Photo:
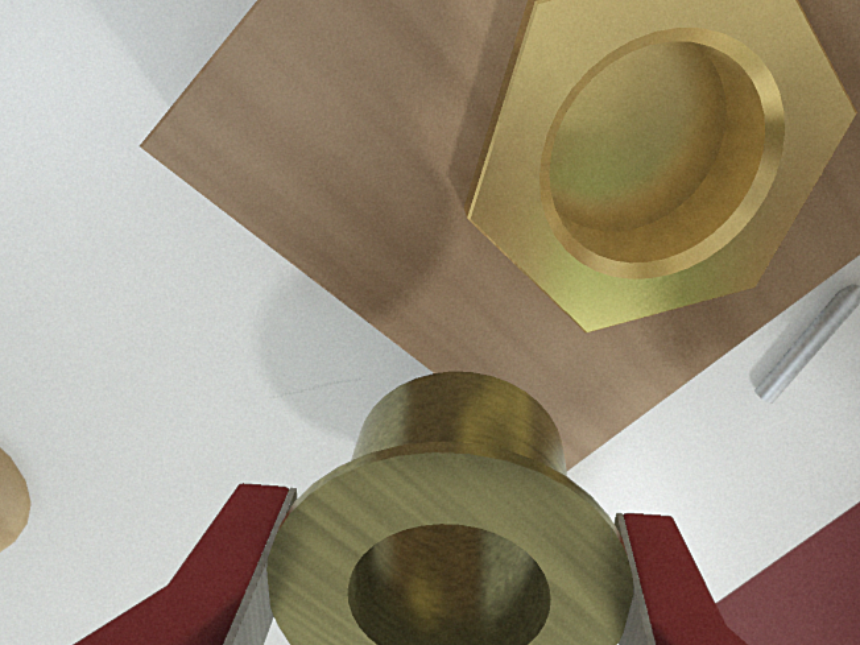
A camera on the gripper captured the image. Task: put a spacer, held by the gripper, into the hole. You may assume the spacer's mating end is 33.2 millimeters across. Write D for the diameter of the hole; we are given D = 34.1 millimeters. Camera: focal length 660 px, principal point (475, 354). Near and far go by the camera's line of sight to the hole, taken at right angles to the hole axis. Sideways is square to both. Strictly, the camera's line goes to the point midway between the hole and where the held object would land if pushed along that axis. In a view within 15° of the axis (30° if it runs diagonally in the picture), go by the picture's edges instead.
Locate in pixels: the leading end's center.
(459, 461)
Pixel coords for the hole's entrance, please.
(662, 166)
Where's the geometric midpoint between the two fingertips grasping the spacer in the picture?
(454, 527)
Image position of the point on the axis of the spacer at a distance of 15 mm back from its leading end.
(454, 526)
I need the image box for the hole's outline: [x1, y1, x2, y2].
[552, 44, 771, 267]
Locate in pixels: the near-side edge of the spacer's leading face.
(411, 380)
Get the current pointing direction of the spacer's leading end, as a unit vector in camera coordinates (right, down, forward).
[0.03, -0.47, 0.88]
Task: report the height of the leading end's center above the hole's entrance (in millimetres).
16.0
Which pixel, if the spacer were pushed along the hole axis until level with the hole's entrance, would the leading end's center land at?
(449, 400)
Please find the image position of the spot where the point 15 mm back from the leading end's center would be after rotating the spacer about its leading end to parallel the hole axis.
(472, 534)
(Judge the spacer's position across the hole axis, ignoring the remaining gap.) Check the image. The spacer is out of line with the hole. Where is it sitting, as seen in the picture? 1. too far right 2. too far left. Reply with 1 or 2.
2
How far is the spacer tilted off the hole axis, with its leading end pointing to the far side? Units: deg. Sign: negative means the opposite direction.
10
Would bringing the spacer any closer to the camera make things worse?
No
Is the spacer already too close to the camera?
No
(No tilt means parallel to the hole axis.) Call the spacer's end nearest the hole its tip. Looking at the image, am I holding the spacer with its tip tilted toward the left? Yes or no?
No
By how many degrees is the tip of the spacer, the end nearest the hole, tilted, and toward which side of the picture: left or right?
6° to the right
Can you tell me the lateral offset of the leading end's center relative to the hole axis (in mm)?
53.0
